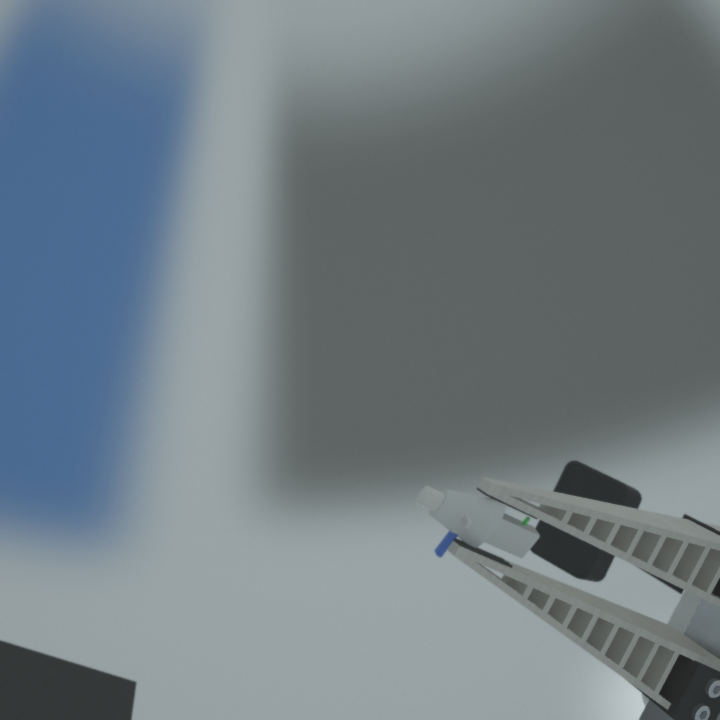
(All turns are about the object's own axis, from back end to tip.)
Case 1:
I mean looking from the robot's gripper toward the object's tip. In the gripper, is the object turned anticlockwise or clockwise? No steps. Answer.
Anticlockwise

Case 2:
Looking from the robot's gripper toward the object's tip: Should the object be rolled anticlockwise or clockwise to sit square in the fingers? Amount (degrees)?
Clockwise, 15 degrees

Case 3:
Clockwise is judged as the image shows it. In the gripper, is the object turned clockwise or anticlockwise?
Clockwise
